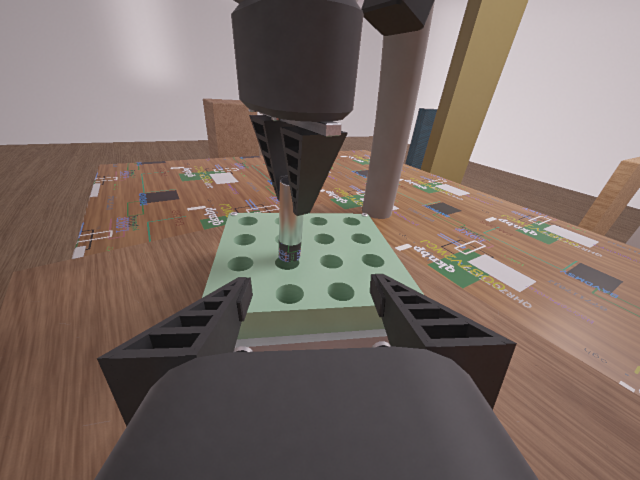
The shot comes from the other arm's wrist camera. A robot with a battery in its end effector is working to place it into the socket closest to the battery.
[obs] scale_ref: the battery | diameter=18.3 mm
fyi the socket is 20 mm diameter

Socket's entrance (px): (287, 262)
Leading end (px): (289, 255)
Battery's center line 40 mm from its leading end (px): (291, 213)
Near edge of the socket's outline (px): (287, 269)
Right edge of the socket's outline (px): (299, 262)
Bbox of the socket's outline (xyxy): [275, 255, 299, 269]
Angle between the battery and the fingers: 3°
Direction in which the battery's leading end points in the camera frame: [-0.11, 0.83, 0.54]
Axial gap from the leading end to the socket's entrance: 3 mm
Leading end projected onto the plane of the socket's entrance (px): (289, 258)
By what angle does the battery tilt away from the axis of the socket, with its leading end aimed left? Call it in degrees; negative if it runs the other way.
1
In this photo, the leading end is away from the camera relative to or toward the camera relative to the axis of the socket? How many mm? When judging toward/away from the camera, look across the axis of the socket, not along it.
Away, 5 mm
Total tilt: 3°
